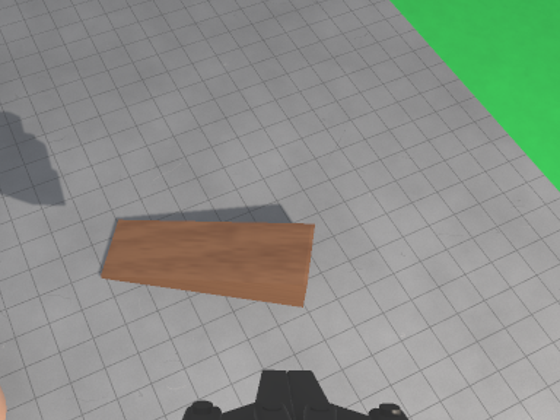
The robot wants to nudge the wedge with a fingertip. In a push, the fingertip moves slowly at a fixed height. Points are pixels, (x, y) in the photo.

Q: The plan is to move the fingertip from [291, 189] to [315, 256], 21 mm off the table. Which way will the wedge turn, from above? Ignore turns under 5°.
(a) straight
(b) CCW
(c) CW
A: c
